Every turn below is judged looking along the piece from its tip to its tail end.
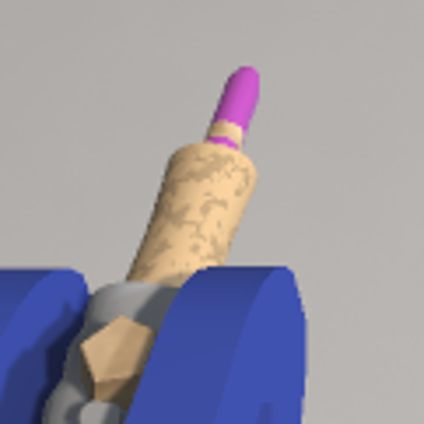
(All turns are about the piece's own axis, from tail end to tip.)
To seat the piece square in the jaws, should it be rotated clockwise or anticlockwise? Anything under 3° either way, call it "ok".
clockwise

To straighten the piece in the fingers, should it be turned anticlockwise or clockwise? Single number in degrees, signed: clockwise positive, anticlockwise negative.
13

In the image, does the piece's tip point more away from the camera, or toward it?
away
